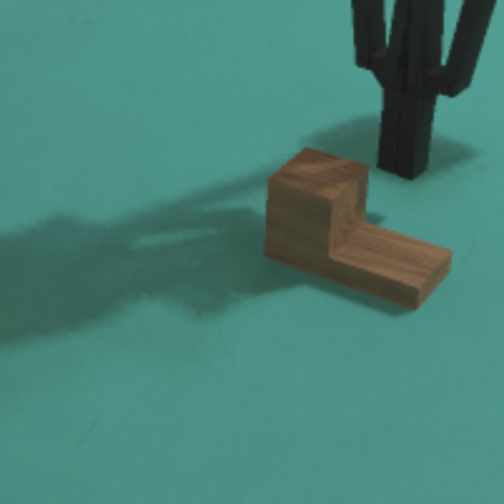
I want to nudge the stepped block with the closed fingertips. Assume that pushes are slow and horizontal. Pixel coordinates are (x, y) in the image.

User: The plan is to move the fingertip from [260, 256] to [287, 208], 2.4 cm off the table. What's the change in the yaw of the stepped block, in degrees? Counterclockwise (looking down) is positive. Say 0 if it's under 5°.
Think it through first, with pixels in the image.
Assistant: In the image, it goes mostly up.
The center of mass is at [337, 227]. Projected to the push's height, it's at [338, 211].
The push's line passes left of the center of mass.
Pushing up, left of the center of mass, turns it clockwise.
Answer: -18
